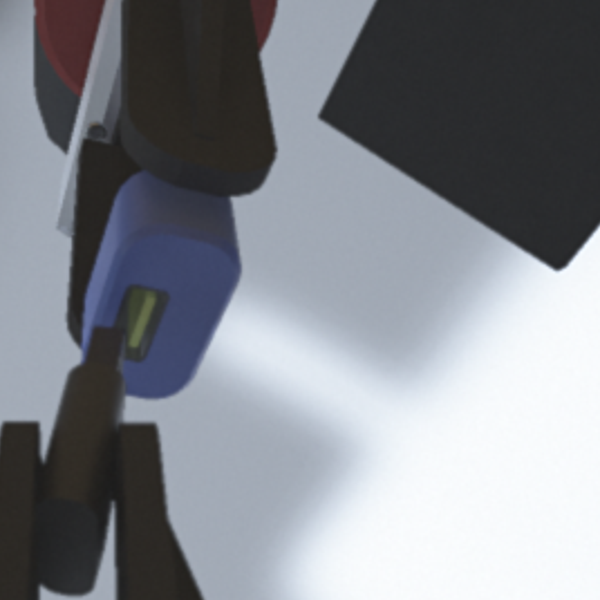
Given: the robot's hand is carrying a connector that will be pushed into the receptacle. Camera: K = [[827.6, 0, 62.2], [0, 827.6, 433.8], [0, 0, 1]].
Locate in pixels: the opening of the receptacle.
(136, 324)
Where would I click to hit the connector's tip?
(108, 360)
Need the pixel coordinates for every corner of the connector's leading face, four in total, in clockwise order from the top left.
(93, 324), (125, 327), (121, 394), (91, 391)
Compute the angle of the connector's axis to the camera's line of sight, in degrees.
39
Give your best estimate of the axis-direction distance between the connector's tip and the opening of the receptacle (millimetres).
8
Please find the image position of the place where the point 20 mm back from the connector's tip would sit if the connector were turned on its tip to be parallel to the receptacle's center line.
(104, 466)
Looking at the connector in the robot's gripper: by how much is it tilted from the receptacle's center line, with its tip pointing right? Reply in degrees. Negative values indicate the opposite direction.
6
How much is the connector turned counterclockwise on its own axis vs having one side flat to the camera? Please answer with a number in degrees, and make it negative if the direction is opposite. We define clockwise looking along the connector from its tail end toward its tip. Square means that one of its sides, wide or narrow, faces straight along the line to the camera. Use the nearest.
8
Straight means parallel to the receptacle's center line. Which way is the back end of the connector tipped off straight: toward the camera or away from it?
The back end is tipped toward the camera.
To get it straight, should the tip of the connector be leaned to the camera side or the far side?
Lean it 3° to the camera side.
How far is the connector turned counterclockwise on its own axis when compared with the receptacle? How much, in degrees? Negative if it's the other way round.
13
